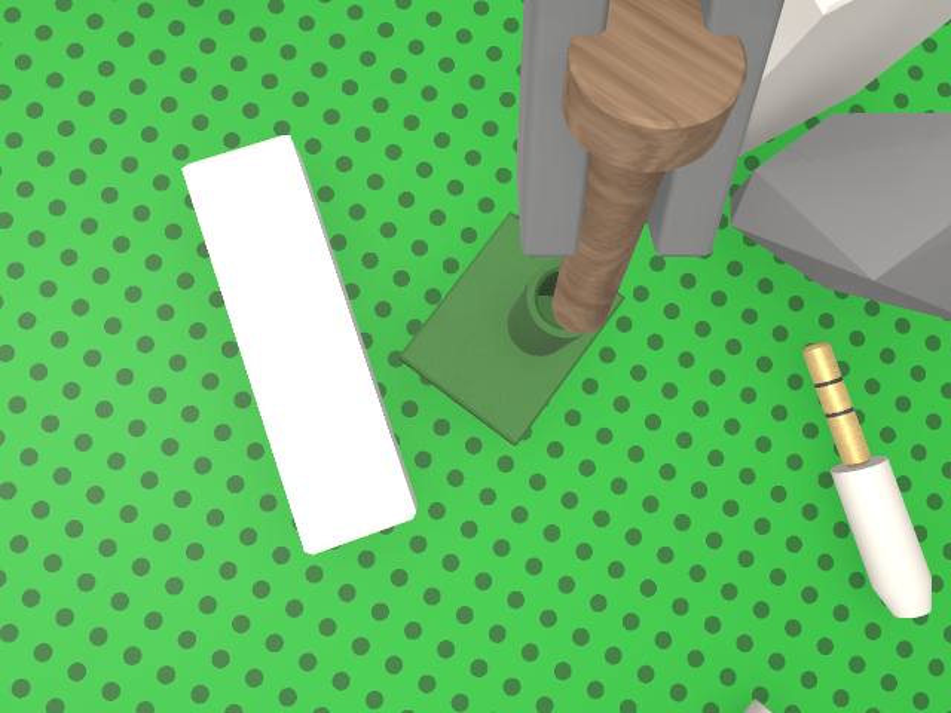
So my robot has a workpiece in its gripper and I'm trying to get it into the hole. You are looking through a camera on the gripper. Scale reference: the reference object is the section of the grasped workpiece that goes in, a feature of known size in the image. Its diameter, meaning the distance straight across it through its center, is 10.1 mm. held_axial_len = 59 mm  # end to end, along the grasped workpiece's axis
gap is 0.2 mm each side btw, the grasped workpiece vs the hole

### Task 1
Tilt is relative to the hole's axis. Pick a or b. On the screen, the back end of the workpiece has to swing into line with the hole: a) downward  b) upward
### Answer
a

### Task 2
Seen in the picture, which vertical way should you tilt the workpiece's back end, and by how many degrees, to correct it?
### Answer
Down, 16°

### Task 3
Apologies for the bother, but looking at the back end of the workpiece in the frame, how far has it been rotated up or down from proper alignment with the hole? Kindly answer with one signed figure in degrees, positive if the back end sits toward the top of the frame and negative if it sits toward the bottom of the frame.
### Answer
+16°

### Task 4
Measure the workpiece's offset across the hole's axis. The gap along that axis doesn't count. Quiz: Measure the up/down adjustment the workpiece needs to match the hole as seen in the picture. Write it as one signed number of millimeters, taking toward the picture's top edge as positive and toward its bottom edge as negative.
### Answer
+2.5 mm

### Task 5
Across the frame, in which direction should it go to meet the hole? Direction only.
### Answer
left

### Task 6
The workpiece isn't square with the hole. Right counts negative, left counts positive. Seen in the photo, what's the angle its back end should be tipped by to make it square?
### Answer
-3°
